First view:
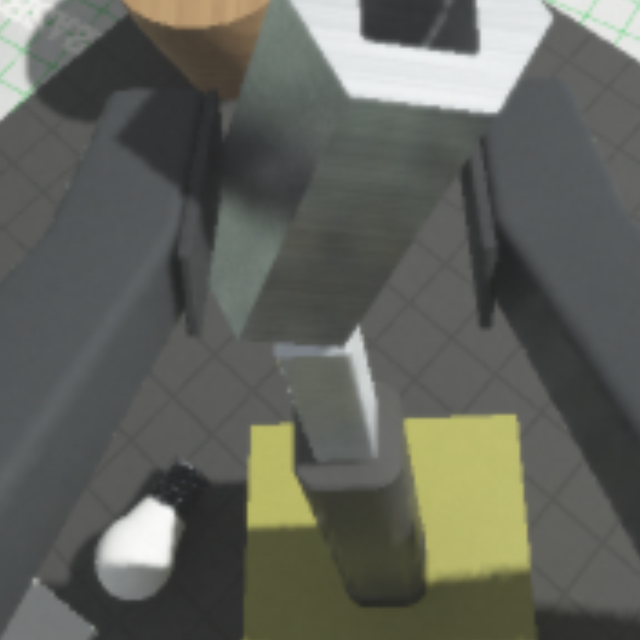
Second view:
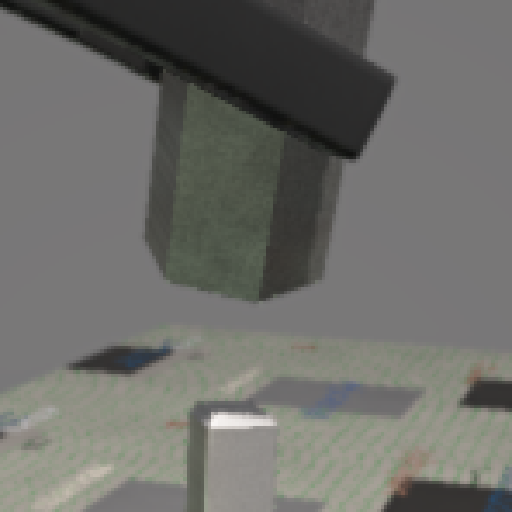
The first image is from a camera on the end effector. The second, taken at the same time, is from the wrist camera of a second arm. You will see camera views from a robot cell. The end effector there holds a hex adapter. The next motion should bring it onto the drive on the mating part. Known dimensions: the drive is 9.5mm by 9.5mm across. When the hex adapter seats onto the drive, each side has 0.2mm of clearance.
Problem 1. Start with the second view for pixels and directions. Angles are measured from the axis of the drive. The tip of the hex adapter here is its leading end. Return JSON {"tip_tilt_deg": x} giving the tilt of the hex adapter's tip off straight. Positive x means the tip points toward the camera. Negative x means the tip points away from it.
{"tip_tilt_deg": -18}

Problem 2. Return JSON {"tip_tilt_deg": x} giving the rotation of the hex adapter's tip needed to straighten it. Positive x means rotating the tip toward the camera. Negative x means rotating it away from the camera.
{"tip_tilt_deg": 18}

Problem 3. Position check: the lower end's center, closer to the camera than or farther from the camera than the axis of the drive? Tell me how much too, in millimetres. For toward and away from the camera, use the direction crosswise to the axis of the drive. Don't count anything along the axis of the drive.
closer, 0.3 mm

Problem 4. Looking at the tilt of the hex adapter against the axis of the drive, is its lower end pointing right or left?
left

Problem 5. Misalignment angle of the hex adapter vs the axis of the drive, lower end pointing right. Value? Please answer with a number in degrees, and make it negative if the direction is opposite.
-6

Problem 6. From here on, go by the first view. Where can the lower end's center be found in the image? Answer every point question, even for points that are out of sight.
x=292, y=258

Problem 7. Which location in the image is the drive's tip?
x=311, y=314

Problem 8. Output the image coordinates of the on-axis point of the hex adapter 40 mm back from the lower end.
x=386, y=64

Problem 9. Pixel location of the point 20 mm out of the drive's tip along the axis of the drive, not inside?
x=290, y=245

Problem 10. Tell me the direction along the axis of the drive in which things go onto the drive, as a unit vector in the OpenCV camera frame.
[0.08, 0.59, 0.80]

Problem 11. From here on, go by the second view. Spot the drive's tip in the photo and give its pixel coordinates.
x=233, y=406

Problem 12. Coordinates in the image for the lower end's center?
x=231, y=261

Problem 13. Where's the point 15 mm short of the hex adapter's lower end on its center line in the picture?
x=248, y=145

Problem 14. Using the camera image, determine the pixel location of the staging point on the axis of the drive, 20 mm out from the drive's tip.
x=239, y=249

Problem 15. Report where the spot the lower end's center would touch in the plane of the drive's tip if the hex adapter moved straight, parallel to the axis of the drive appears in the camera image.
x=226, y=407

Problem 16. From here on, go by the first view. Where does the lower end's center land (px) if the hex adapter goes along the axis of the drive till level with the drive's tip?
x=311, y=321
